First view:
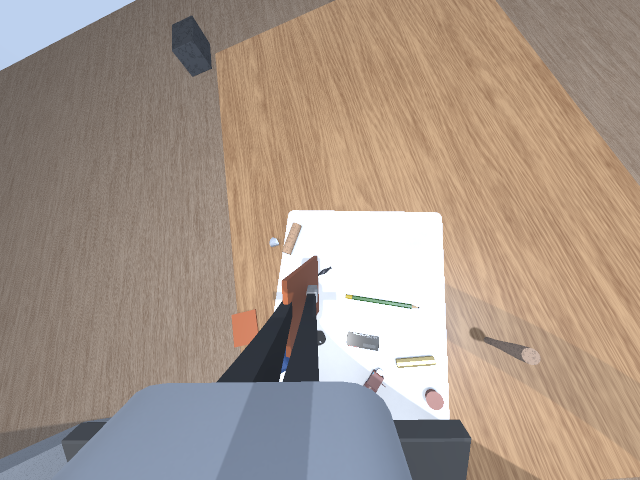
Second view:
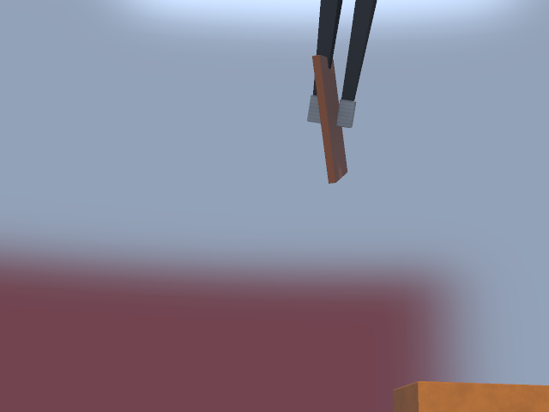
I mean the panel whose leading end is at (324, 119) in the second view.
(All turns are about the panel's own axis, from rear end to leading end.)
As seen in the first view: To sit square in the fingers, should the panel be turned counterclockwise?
Yes
